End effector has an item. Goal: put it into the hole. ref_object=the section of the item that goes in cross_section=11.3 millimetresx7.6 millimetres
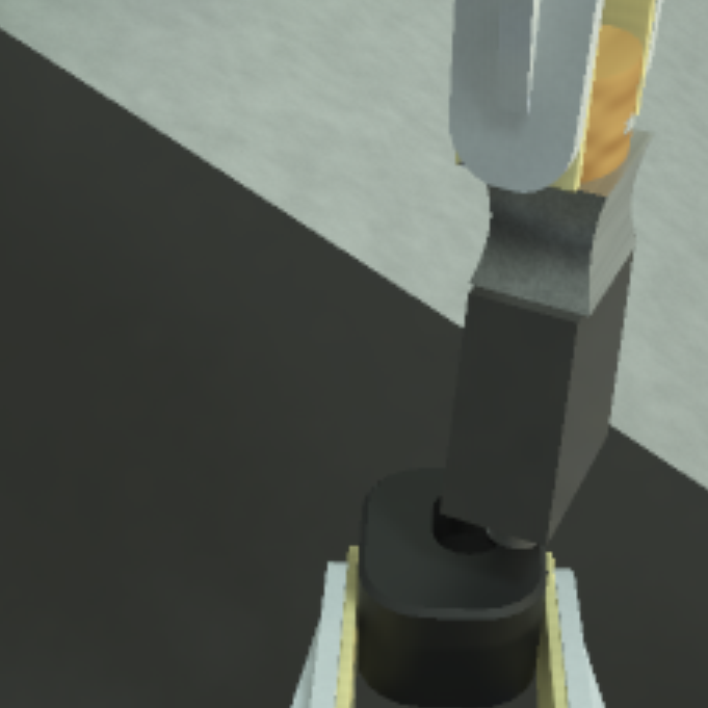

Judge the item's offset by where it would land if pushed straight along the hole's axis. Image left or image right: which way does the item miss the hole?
Image right
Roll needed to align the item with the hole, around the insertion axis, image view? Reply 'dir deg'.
ccw 23
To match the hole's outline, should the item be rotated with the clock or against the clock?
against
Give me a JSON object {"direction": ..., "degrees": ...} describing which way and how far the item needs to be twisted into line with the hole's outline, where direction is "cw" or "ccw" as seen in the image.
{"direction": "ccw", "degrees": 23}
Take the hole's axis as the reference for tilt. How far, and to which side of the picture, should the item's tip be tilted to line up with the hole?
2° to the right
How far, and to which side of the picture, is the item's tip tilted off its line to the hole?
2° to the left
